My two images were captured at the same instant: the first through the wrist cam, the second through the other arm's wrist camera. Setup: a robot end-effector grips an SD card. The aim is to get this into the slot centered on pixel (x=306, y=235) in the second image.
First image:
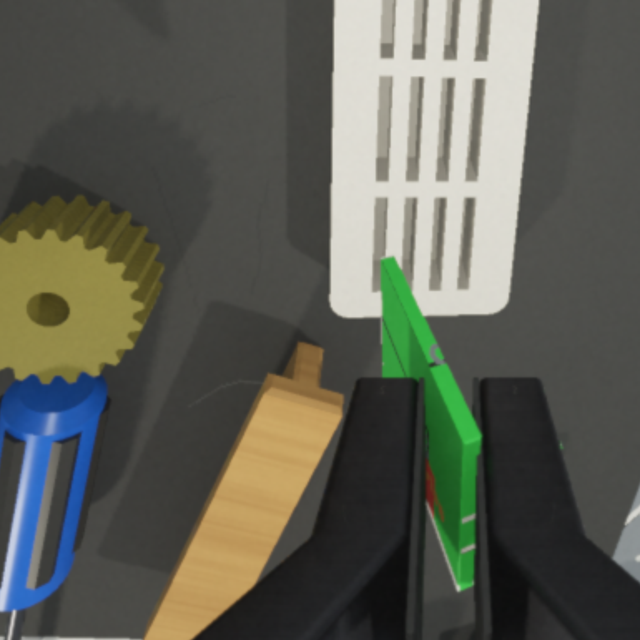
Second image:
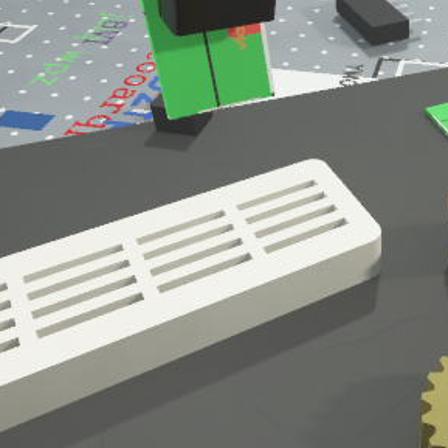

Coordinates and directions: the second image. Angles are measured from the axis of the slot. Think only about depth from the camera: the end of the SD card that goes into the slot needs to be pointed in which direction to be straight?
Away from the camera

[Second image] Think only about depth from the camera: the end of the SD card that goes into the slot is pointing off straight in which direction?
Toward the camera

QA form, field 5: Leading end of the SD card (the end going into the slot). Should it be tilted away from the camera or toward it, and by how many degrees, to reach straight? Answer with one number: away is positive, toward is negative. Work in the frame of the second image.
15°

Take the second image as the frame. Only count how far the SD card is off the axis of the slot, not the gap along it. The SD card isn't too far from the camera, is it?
No, it isn't.

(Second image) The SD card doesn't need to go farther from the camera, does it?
Yes, it does.

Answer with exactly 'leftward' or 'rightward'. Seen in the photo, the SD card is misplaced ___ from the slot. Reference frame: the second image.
leftward

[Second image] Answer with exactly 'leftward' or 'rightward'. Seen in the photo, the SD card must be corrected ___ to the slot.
rightward
